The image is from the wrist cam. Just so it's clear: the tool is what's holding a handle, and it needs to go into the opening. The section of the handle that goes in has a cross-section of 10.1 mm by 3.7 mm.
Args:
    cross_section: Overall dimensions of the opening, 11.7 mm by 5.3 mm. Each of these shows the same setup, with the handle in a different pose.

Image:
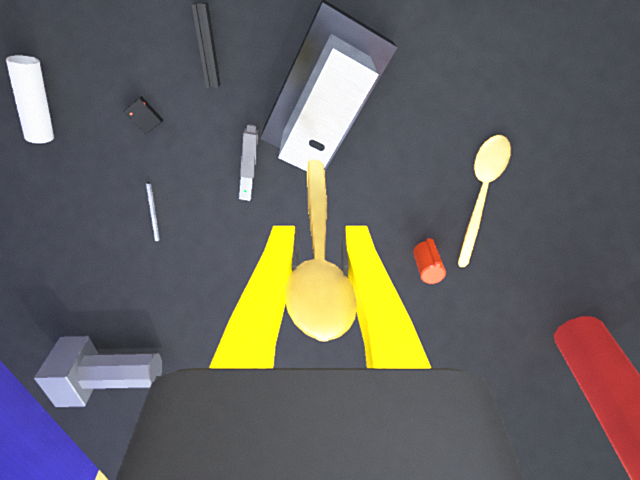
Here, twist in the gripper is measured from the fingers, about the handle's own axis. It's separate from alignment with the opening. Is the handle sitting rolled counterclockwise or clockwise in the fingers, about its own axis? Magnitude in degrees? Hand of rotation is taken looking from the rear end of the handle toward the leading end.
clockwise, 10 degrees

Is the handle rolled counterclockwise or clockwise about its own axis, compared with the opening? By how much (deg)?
counterclockwise, 18 degrees

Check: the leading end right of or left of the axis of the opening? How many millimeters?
left, 0.9 mm

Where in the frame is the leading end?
(315, 160)

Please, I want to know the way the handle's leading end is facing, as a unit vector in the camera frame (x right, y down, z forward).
[-0.03, -0.61, 0.79]

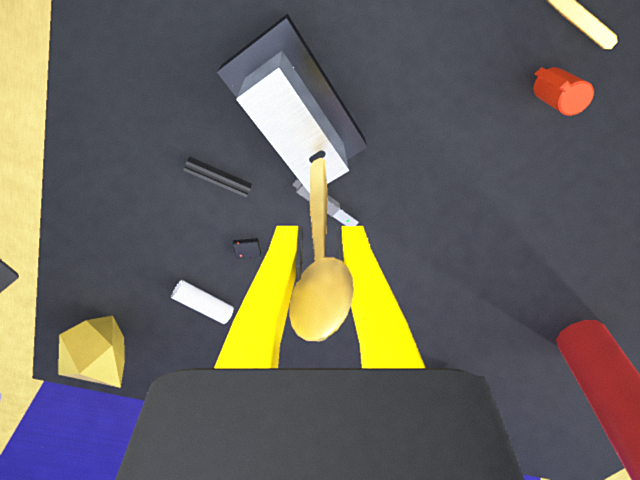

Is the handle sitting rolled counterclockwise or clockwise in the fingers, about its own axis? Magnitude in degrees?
counterclockwise, 29 degrees

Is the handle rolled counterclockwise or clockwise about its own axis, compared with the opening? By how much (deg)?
clockwise, 5 degrees

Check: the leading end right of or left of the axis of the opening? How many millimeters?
right, 0.2 mm

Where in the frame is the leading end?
(317, 160)

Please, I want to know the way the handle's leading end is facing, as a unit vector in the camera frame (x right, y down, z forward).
[-0.01, -0.61, 0.80]

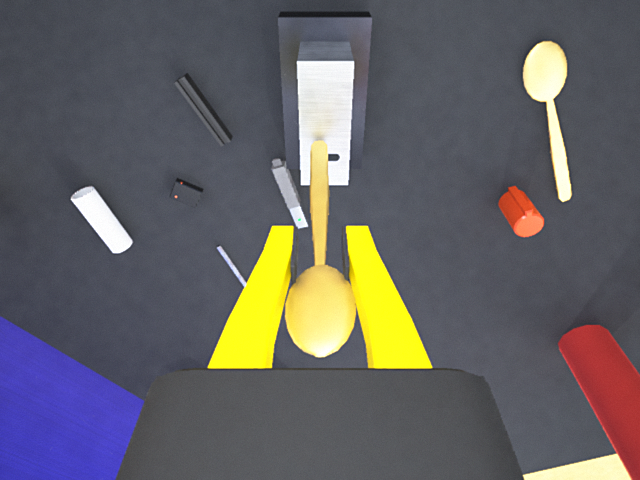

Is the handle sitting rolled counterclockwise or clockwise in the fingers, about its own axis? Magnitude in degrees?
counterclockwise, 6 degrees

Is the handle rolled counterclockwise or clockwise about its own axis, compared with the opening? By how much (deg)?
counterclockwise, 6 degrees

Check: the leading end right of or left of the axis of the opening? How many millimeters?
left, 6.6 mm

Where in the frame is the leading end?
(318, 142)

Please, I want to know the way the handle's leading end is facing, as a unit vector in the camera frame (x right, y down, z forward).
[-0.01, -0.73, 0.68]

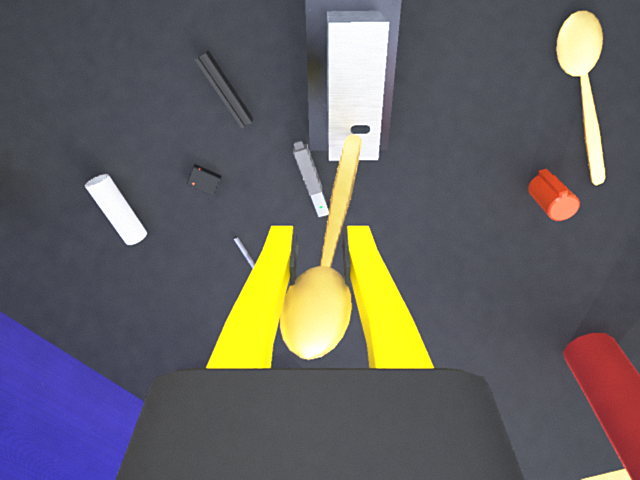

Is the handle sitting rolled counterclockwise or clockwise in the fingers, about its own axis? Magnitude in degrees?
counterclockwise, 1 degree

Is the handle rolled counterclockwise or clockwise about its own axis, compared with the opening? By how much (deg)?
clockwise, 1 degree

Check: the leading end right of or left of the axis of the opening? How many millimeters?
left, 4.1 mm

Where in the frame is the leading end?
(354, 136)

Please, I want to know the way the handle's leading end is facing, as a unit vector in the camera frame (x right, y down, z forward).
[0.19, -0.76, 0.62]

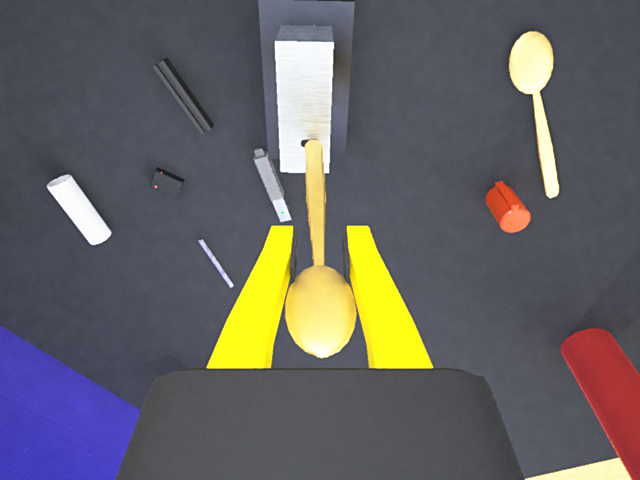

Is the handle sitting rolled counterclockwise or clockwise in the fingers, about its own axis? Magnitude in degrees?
0 degrees

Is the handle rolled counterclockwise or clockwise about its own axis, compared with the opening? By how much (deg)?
counterclockwise, 1 degree

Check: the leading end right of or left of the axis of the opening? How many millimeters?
right, 2.0 mm

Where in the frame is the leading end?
(313, 141)

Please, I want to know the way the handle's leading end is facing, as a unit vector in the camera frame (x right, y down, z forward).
[-0.03, -0.73, 0.68]

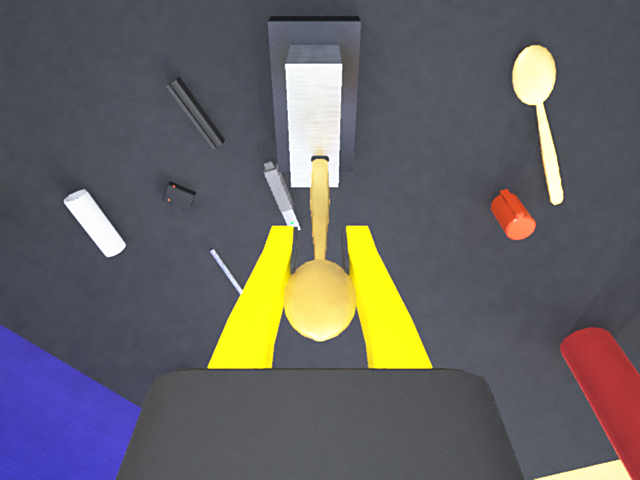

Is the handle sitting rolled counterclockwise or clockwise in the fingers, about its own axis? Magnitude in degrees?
0 degrees

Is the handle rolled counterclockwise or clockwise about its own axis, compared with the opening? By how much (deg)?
0 degrees

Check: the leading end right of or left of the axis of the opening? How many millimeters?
0.0 mm

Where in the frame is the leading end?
(320, 160)

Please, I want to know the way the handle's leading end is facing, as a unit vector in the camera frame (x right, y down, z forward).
[0.00, -0.61, 0.79]
